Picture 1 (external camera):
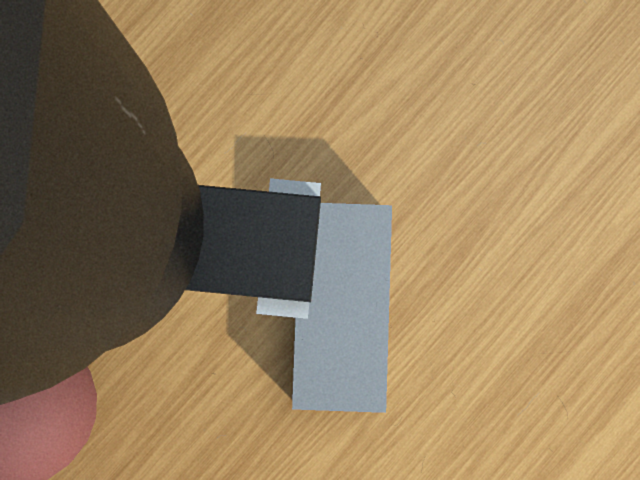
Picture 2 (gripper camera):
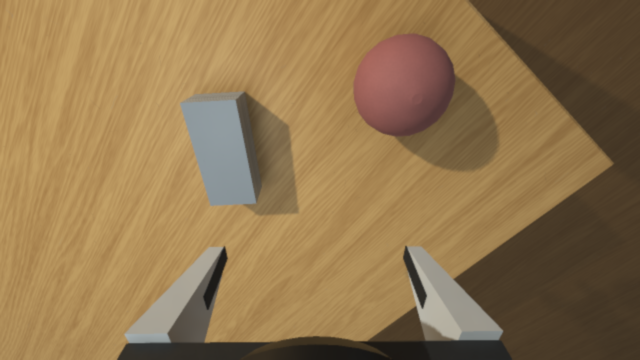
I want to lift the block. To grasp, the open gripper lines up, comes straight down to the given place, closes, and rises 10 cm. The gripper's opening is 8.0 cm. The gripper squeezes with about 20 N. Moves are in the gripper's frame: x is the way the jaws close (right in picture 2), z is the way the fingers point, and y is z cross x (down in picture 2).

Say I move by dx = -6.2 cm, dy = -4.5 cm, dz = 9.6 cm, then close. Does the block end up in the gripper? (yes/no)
yes

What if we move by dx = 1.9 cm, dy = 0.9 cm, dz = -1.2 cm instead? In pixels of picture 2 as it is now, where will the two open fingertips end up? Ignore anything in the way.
(268, 287) and (452, 286)
